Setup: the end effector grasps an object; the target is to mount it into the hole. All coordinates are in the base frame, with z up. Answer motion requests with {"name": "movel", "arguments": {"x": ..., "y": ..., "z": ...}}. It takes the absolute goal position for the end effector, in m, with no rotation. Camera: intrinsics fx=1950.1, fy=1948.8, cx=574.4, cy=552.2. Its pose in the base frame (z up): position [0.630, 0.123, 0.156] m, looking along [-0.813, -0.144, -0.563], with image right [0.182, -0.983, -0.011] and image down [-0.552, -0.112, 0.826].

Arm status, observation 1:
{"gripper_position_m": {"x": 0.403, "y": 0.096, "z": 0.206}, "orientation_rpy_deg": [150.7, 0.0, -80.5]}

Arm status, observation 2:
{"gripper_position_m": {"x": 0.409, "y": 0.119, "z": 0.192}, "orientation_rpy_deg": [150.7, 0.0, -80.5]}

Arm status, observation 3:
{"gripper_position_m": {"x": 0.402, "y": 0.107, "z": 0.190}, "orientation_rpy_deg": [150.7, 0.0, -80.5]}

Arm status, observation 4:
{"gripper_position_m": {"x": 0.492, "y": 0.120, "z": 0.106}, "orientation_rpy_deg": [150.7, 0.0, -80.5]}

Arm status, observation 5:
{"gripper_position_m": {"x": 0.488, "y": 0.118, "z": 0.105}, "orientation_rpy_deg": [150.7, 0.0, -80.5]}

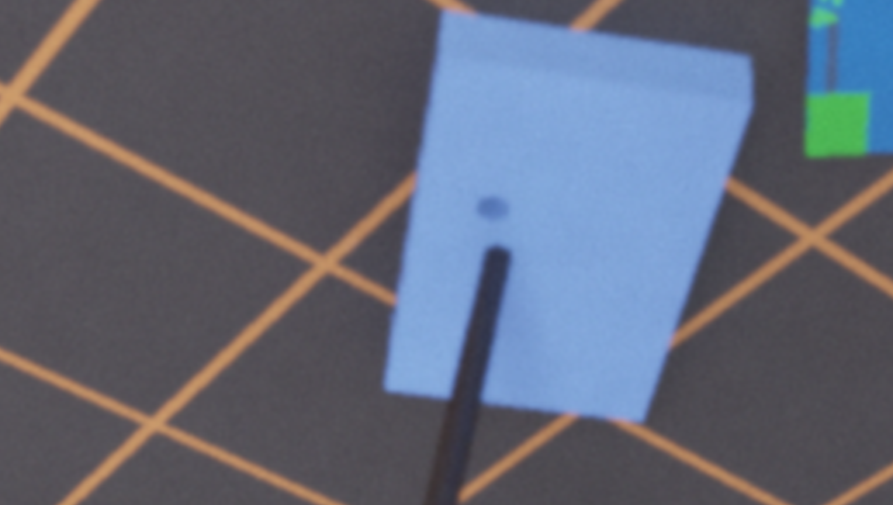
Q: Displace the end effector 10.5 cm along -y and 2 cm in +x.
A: {"name": "movel", "arguments": {"x": 0.508, "y": 0.013, "z": 0.105}}
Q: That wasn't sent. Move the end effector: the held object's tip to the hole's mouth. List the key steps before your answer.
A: Now at {"x": 0.488, "y": 0.118, "z": 0.105}
Move by {"x": 0.004, "y": 0.001, "z": -0.002}
x: 0.488 + 0.004 = 0.492
y: 0.118 + 0.001 = 0.119
z: 0.105 - 0.002 = 0.103
Answer: {"name": "movel", "arguments": {"x": 0.492, "y": 0.119, "z": 0.103}}
